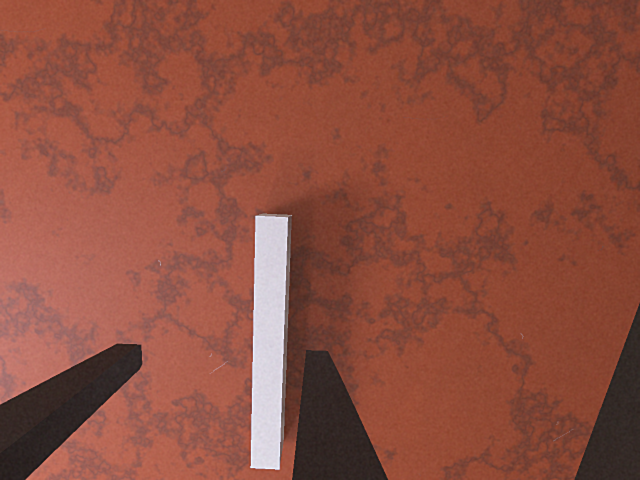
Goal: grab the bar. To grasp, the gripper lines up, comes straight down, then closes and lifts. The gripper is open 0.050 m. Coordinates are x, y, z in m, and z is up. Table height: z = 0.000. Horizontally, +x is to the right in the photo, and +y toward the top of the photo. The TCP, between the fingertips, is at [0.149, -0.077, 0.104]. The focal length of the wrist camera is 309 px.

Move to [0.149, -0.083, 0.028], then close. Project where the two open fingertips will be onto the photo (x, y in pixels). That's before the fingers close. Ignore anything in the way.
[222, 294] and [313, 297]

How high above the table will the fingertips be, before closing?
0.028 m

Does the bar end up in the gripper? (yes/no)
no

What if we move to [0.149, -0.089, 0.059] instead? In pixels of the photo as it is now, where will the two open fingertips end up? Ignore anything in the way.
[202, 328] and [311, 332]

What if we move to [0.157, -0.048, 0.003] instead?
[246, 225] and [327, 228]
